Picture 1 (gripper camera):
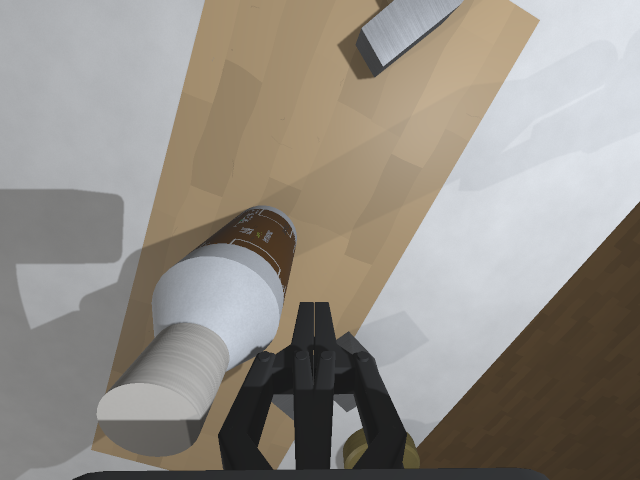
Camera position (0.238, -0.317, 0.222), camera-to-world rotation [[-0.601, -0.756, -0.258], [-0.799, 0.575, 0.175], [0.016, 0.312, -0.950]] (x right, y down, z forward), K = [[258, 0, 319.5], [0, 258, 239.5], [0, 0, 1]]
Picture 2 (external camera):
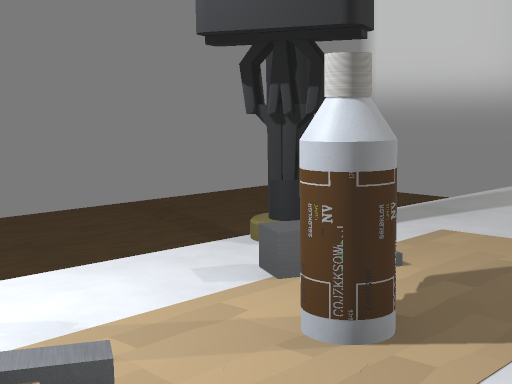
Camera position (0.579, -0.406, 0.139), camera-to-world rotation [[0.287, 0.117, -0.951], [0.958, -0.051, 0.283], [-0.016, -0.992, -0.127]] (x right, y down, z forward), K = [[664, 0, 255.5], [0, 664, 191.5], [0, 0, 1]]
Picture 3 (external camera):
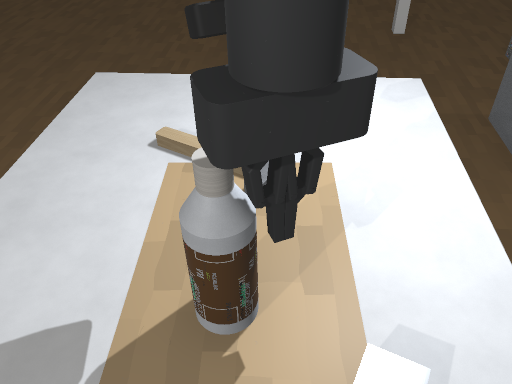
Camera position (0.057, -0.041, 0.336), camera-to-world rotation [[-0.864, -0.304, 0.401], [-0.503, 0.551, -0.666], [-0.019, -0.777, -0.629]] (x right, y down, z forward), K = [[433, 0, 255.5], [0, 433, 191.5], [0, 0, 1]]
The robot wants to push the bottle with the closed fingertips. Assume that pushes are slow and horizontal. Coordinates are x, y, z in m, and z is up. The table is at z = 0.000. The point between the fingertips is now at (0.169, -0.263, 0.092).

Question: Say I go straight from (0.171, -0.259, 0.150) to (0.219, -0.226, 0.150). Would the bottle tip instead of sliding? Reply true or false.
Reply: true
